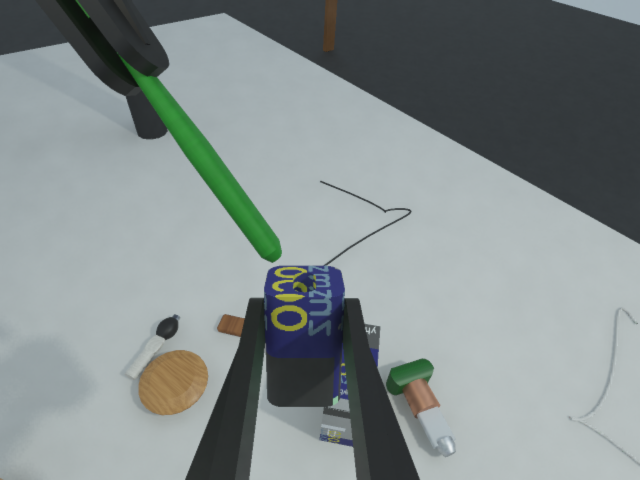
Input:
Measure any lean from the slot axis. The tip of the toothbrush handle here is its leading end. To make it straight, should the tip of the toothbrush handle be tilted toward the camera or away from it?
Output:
The tip should be tilted 5.5° away from the camera.

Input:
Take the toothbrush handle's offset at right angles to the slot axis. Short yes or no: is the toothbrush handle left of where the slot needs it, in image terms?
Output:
Yes

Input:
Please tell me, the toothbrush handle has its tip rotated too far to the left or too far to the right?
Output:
Too far to the right.
